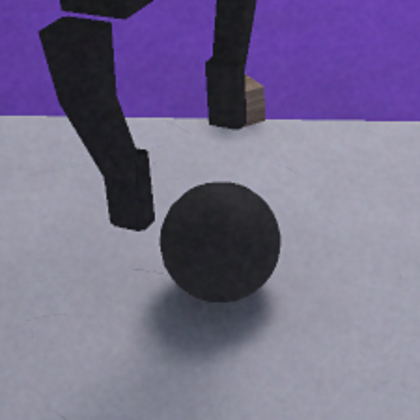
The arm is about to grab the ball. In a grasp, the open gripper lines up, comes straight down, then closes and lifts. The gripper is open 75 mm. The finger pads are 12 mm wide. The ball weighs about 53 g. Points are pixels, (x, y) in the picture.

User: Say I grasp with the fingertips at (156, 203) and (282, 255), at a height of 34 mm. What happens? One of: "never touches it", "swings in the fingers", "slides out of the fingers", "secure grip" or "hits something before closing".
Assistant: secure grip
